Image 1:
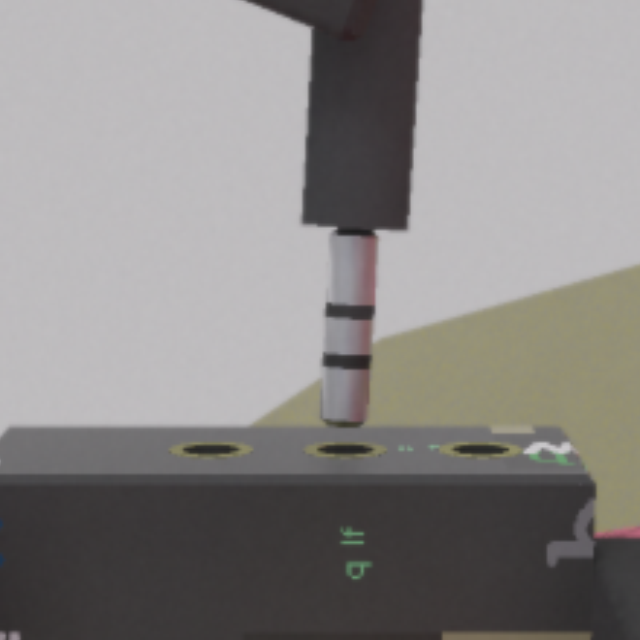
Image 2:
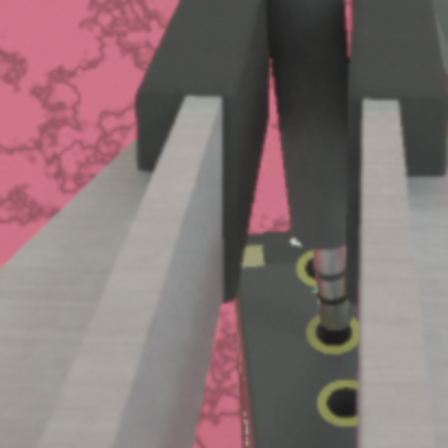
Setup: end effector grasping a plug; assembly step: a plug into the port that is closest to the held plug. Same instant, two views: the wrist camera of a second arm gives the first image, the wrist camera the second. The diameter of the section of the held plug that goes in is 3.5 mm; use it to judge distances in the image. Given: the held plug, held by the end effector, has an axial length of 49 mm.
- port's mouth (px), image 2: (333, 332)
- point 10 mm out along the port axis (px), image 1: (345, 311)
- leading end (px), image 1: (343, 425)
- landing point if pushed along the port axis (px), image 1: (343, 450)
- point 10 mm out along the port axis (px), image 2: (334, 268)
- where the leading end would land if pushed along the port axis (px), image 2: (336, 333)
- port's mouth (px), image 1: (345, 450)
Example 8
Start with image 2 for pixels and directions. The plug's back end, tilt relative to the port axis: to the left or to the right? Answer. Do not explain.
left
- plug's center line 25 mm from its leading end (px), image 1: (364, 67)
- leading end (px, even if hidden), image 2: (336, 322)
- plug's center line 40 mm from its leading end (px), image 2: (305, 15)
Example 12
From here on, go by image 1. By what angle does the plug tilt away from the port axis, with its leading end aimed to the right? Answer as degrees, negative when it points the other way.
-3.4
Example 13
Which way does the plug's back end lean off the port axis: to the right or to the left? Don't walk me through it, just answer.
right
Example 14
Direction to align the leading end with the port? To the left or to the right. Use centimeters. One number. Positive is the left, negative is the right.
0.0
